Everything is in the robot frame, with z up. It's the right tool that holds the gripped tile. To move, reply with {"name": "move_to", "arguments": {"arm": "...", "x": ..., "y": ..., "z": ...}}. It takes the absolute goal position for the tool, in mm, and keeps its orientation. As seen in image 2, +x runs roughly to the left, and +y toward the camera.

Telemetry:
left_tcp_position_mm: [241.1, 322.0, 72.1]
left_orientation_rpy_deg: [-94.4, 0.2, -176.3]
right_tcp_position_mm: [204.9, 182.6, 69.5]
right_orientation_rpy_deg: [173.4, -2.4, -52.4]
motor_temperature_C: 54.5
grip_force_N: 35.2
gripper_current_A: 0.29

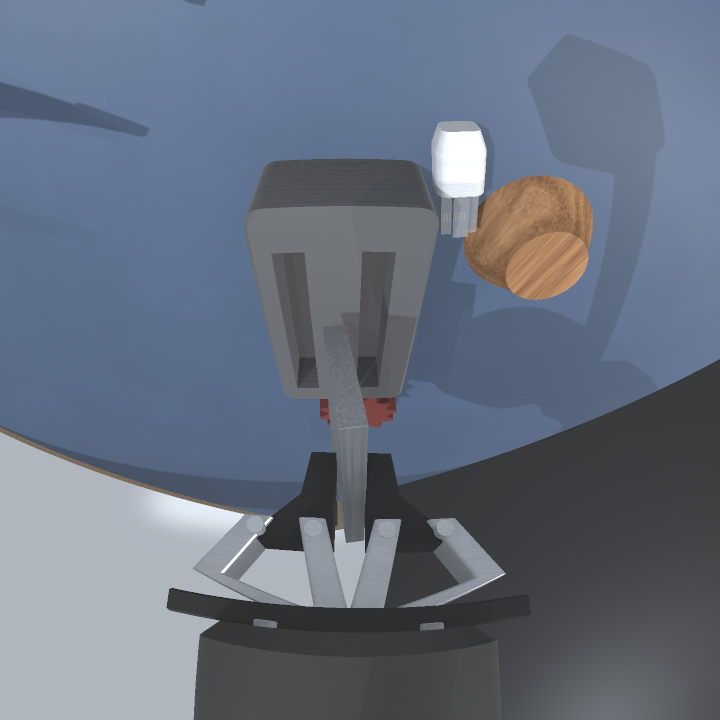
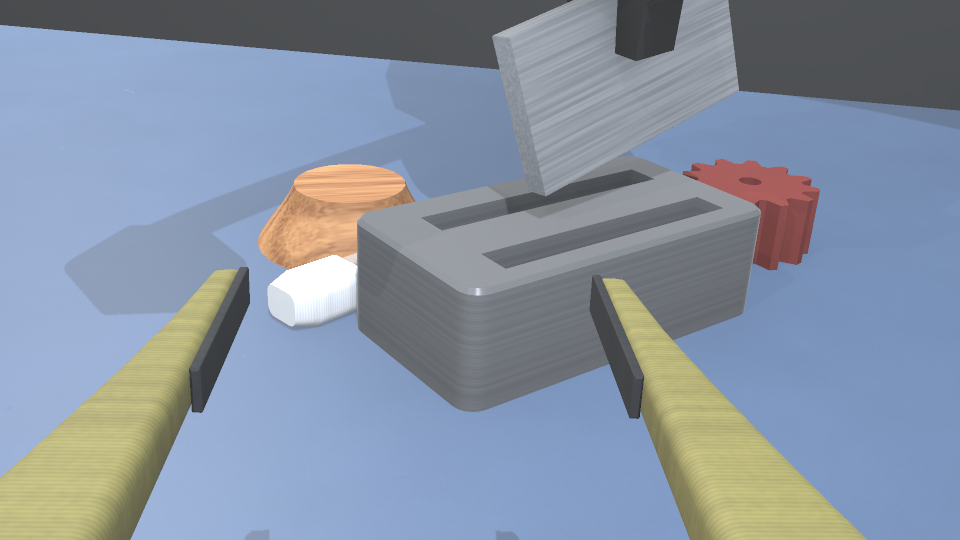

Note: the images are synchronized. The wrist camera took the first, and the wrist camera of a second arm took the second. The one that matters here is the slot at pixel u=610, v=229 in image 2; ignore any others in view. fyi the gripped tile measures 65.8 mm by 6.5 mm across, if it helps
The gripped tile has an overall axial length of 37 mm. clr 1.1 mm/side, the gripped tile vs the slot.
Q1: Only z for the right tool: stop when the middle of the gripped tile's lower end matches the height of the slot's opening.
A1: {"name": "move_to", "arguments": {"arm": "right", "x": 204.9, "y": 182.6, "z": 54.0}}

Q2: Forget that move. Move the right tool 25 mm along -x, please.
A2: {"name": "move_to", "arguments": {"arm": "right", "x": 179.9, "y": 182.6, "z": 69.5}}

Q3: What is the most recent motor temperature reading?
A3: 54.5 C
